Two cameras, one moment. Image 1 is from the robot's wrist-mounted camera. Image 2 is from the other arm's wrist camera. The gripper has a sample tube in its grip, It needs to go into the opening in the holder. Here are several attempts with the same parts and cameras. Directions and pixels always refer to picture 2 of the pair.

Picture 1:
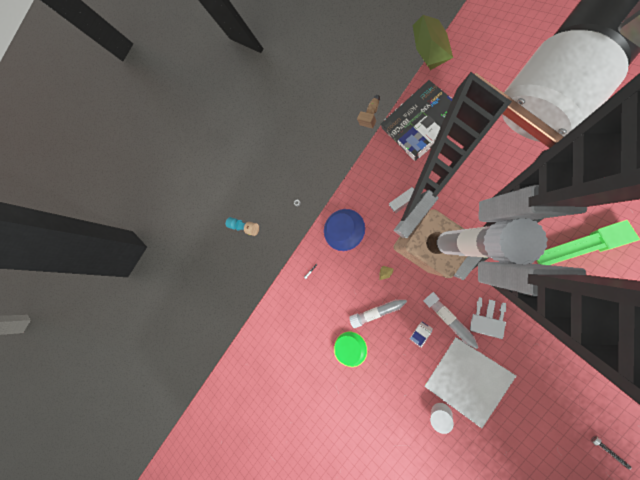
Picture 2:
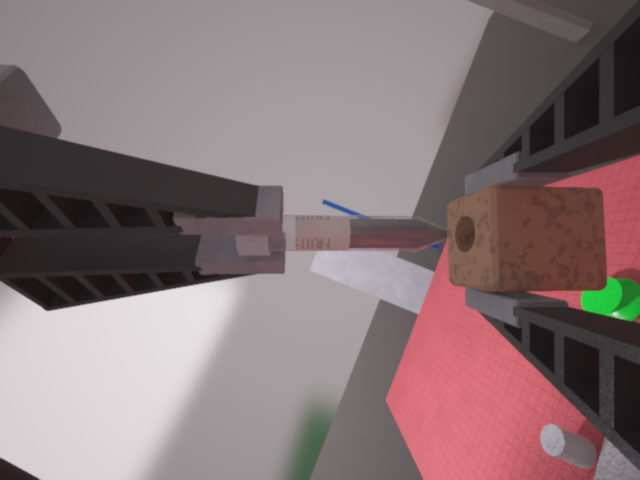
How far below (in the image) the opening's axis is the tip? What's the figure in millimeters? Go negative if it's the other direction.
0.0
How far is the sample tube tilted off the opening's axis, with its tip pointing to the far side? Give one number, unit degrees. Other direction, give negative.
0
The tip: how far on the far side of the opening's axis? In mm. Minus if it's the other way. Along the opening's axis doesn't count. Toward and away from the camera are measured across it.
0.0
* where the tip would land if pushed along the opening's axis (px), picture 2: (464, 234)

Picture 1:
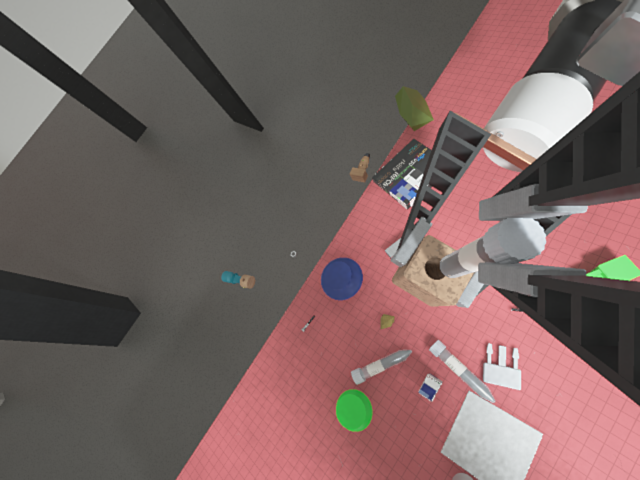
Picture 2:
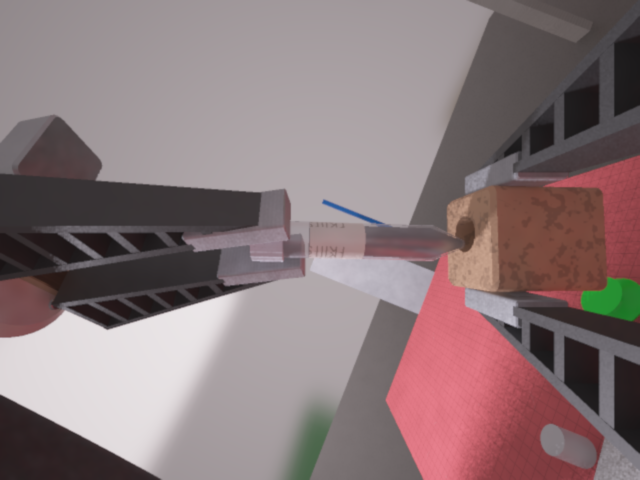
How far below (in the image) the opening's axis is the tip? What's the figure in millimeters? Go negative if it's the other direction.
4.2
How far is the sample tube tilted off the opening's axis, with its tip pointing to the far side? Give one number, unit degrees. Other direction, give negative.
0
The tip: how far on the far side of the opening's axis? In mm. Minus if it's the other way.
-2.1
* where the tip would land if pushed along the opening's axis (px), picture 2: (467, 244)

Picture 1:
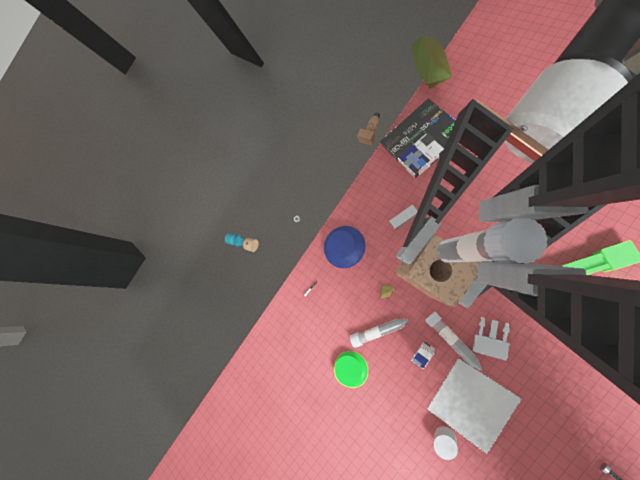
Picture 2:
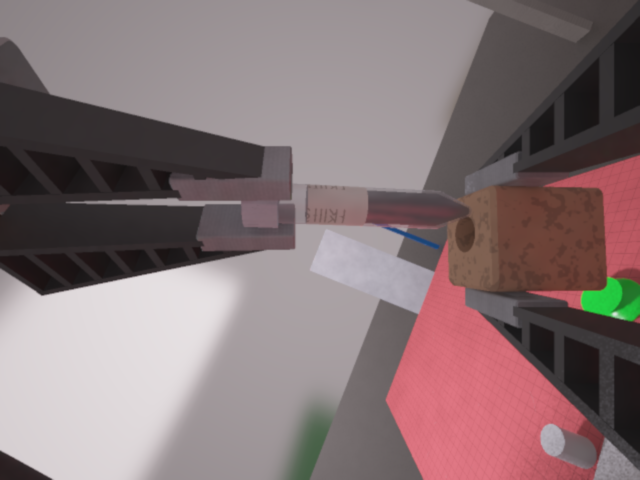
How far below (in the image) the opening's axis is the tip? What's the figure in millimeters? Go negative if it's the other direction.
-9.1
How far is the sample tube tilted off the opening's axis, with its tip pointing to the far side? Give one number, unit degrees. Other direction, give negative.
2
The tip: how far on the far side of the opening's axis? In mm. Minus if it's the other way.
-8.6
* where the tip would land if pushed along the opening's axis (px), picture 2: (477, 211)

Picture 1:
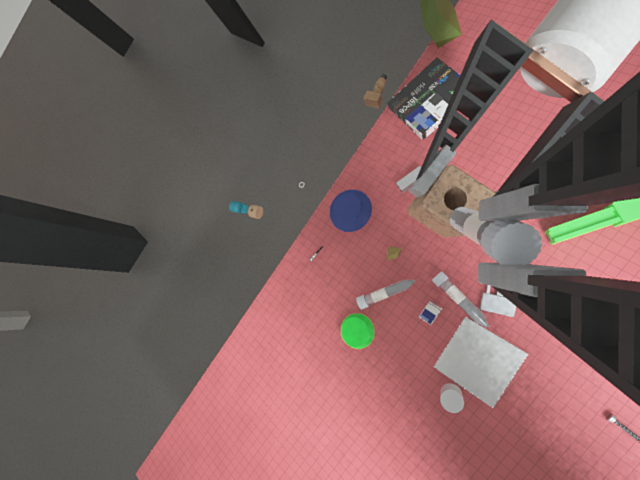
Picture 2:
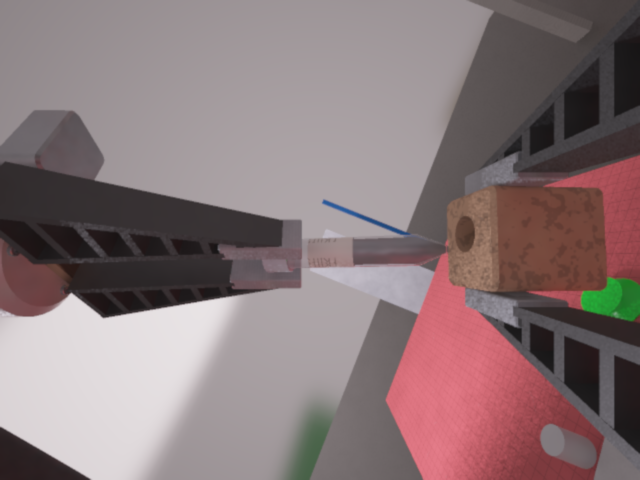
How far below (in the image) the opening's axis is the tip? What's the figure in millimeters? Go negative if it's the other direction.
6.7
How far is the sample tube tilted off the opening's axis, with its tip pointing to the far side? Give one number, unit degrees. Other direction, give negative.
-15
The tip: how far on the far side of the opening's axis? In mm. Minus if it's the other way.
9.2
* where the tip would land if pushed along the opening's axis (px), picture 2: (453, 249)

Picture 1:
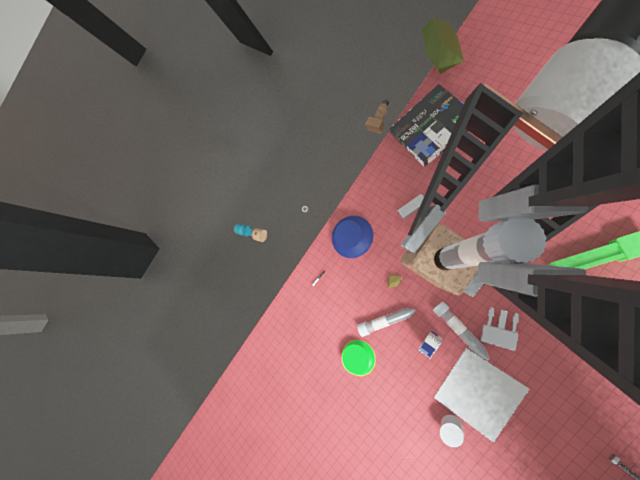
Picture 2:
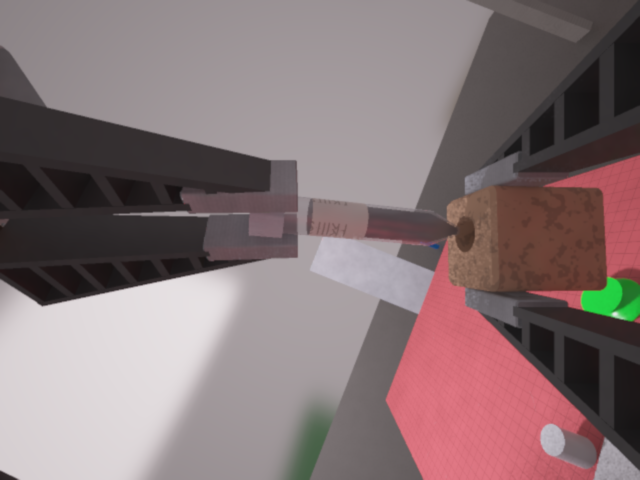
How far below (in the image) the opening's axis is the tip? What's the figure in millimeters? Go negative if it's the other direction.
-1.3
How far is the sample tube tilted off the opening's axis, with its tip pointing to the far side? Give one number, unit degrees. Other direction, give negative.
6
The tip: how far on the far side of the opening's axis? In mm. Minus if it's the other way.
1.1
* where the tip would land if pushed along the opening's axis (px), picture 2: (463, 231)
